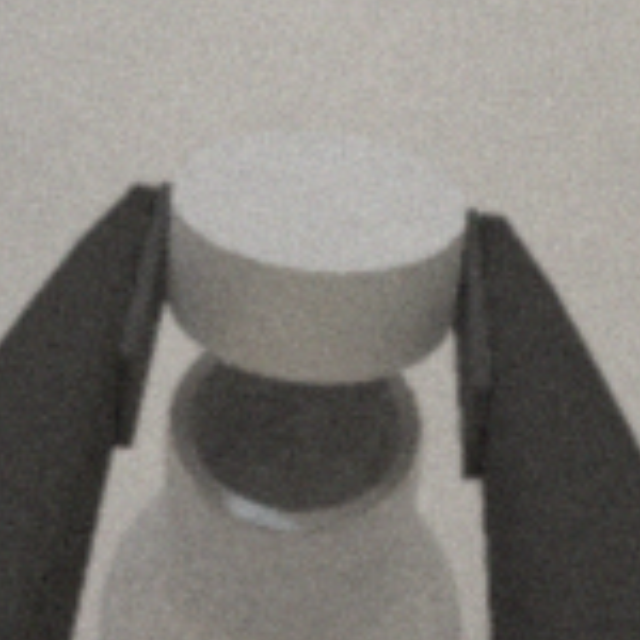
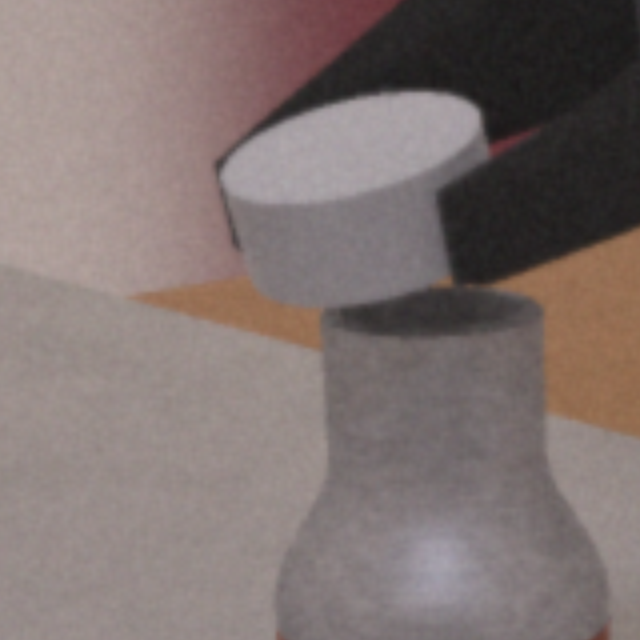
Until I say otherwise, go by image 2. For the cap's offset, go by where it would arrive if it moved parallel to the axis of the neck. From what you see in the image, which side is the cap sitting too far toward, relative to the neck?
The left
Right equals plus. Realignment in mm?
6.7 mm
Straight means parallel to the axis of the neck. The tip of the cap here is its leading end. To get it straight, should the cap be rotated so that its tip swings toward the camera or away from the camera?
Toward the camera
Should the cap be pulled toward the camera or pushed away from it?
pushed
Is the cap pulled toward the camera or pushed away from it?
pulled
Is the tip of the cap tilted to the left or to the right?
The tip is tilted to the right.
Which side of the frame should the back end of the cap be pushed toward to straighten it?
Right
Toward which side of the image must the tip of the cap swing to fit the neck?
Left
